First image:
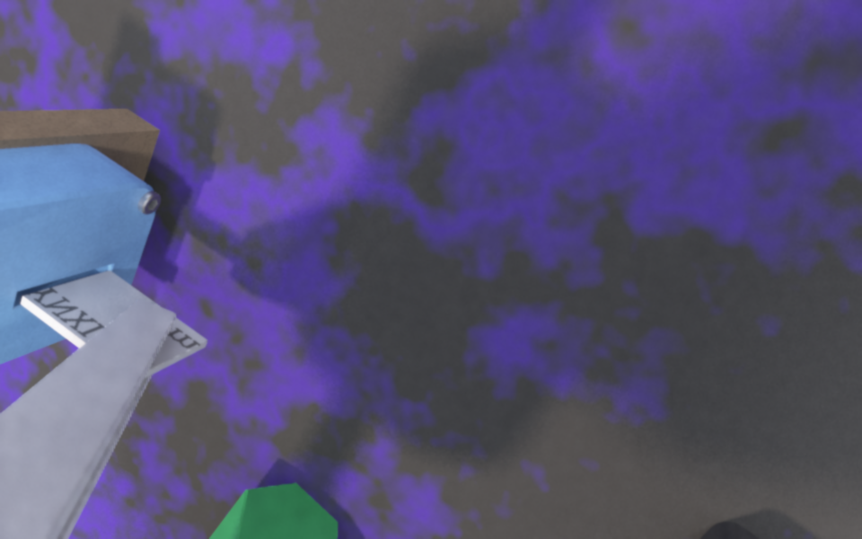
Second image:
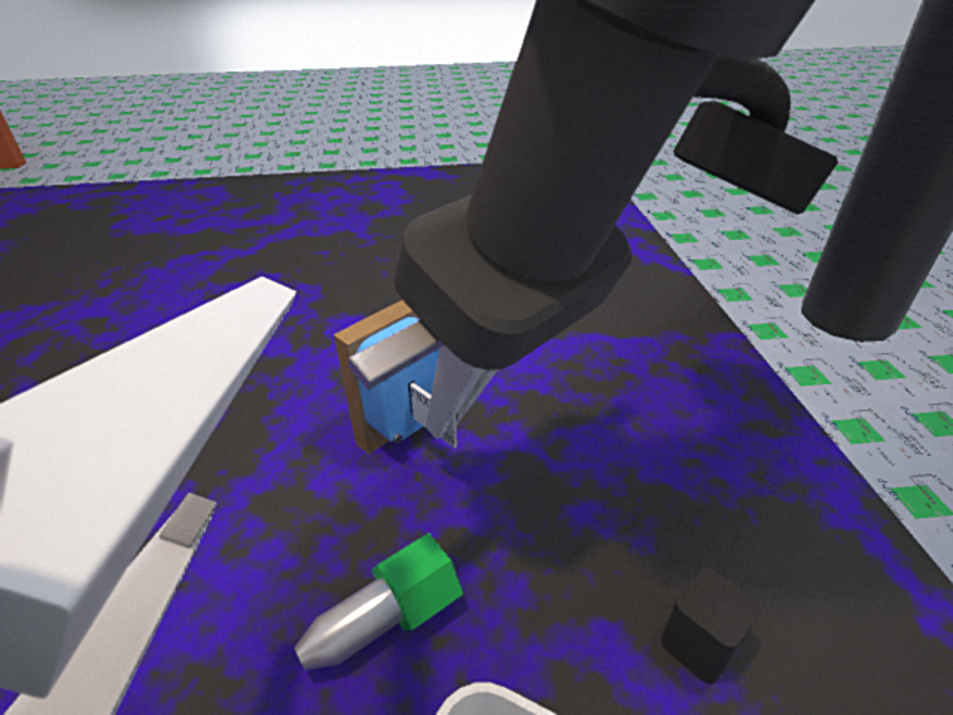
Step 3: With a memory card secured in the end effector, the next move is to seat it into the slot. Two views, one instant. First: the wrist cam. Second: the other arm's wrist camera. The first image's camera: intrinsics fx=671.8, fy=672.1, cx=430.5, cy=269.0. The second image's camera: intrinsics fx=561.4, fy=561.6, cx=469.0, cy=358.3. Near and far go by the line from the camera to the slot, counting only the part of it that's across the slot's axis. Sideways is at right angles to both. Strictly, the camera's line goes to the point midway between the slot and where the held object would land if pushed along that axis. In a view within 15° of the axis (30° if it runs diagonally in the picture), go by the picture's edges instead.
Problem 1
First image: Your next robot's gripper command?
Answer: It's lined up and straight, so slide it straight in.
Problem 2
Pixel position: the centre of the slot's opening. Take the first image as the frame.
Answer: (67, 285)
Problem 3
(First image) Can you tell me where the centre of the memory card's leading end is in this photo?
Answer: (67, 285)
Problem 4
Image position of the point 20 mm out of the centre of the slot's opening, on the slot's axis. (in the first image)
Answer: (131, 332)
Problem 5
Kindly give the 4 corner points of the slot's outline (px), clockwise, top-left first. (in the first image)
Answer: (18, 292), (113, 264), (108, 278), (14, 308)
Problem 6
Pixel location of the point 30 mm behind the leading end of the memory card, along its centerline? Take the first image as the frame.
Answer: (165, 356)
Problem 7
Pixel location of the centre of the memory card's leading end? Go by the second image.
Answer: (413, 401)
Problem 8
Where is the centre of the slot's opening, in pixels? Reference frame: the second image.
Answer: (413, 400)
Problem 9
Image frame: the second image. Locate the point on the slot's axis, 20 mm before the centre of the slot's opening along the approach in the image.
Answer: (438, 419)
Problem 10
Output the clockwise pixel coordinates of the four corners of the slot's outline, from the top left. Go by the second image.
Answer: (408, 384), (414, 380), (417, 416), (412, 420)
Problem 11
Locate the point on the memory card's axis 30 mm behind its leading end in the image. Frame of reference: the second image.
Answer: (452, 428)
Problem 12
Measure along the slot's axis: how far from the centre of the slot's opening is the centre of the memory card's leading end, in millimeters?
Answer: 0 mm
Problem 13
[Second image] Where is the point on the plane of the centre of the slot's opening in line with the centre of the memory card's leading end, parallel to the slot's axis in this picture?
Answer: (413, 400)
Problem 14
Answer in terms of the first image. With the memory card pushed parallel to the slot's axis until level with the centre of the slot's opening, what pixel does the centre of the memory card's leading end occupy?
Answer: (67, 285)
